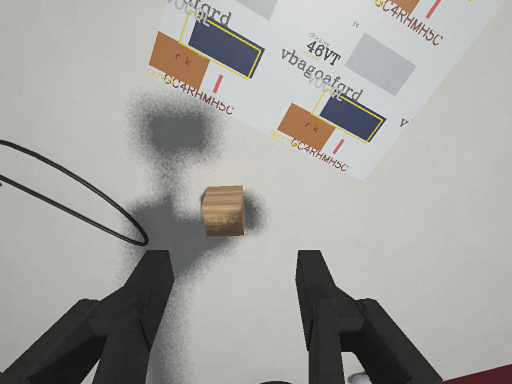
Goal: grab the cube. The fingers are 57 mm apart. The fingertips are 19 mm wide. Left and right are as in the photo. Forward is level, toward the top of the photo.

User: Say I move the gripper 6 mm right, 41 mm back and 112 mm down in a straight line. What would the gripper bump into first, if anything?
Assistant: The cube
